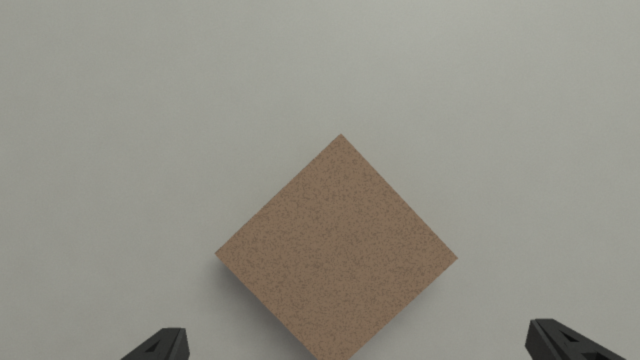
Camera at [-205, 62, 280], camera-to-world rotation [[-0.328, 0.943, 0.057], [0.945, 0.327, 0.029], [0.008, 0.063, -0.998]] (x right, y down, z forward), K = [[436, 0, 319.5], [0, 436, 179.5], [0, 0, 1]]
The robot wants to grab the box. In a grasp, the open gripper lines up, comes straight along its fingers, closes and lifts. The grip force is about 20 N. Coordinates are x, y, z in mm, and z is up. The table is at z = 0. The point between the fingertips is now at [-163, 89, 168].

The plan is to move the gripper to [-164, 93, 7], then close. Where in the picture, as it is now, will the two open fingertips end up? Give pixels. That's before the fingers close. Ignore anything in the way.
[268, 230] and [411, 227]

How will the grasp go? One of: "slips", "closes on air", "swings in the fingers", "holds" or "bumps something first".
bumps something first
